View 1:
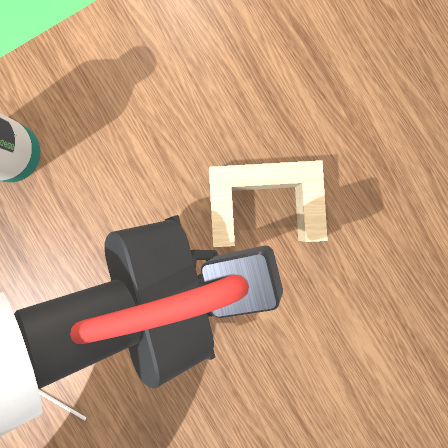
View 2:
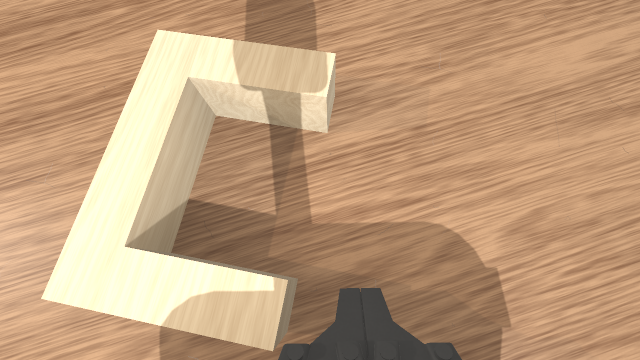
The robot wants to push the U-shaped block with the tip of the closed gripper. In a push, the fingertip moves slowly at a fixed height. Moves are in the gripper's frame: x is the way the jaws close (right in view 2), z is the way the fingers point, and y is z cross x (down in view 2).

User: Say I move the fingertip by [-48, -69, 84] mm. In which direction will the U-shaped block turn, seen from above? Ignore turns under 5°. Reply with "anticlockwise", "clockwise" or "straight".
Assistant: anticlockwise

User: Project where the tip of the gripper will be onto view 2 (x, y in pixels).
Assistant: [244, 48]

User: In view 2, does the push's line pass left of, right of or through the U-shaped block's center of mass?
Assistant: Right of it

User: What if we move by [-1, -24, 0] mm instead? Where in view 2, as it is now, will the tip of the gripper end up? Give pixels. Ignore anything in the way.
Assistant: [358, 249]

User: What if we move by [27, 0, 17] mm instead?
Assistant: [425, 259]
